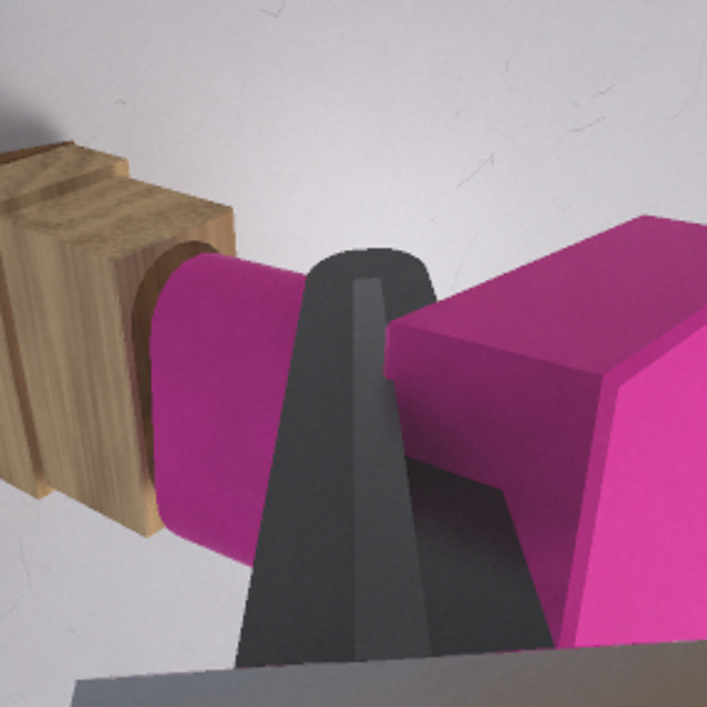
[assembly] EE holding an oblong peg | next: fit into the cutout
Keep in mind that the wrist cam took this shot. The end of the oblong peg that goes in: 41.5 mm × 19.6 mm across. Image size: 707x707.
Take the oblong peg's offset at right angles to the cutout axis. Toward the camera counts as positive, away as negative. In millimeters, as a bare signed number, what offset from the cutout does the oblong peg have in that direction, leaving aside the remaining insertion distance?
6.7
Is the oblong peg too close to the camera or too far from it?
Too close
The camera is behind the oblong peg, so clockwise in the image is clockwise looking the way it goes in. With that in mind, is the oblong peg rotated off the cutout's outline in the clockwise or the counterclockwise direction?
It's rotated off in the clockwise direction.
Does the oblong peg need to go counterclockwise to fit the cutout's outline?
Yes
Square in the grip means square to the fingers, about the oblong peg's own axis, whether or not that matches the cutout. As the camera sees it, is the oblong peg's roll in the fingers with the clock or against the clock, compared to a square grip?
with the clock
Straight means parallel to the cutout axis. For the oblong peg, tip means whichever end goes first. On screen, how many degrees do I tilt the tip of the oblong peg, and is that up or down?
3.5°, up
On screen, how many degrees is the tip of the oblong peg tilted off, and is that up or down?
3.5°, down
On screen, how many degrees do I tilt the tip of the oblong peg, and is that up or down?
3.5°, up
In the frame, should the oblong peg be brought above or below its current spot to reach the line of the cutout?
Above
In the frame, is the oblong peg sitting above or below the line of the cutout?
Below
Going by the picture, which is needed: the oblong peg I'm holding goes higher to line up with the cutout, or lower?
higher
